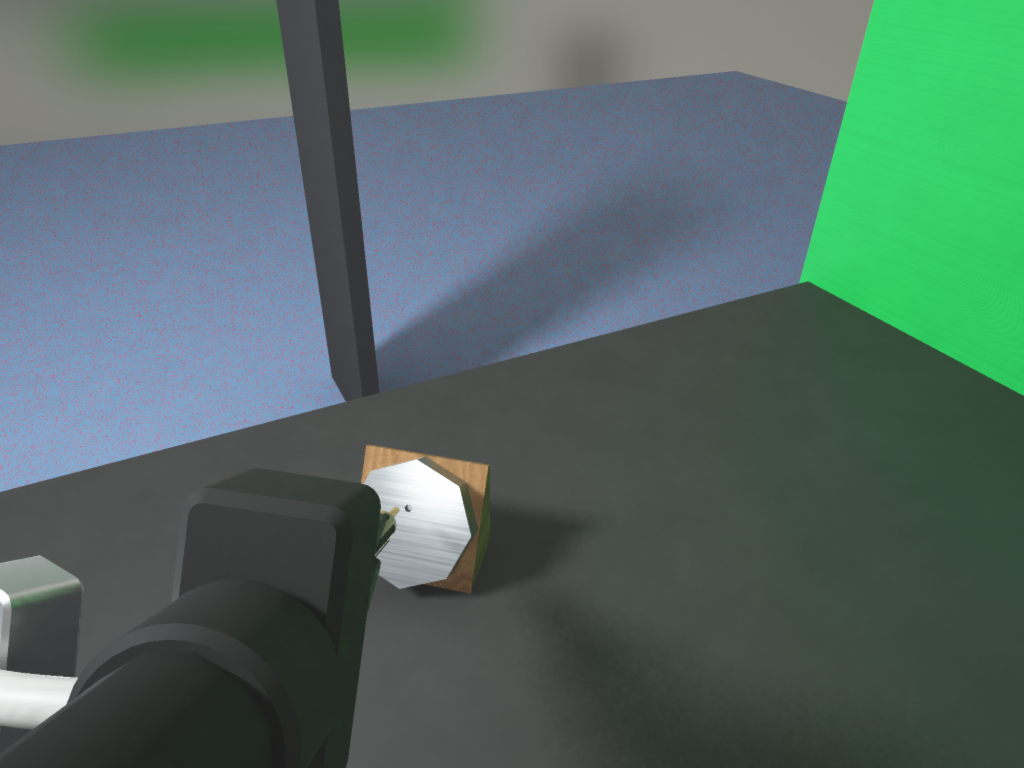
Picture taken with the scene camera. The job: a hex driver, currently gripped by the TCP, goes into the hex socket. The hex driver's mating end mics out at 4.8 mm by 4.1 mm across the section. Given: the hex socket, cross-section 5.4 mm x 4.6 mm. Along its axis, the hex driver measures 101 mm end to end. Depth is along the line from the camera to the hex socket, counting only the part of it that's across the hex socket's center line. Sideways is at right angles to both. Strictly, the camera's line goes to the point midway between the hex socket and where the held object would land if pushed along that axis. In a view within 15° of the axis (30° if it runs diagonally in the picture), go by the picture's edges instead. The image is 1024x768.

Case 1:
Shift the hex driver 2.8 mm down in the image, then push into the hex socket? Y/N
No. Swing the hex driver's back end 5° up in the image and 6° away from the camera, pivoting on its tip. Then make that move, and guide it straight in.
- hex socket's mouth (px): (408, 508)
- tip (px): (396, 509)
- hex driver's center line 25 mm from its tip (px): (387, 519)
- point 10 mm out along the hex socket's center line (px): (403, 511)
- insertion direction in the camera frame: [0.18, -0.01, 0.98]
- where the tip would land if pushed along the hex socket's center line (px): (406, 504)
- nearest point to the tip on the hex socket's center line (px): (397, 514)
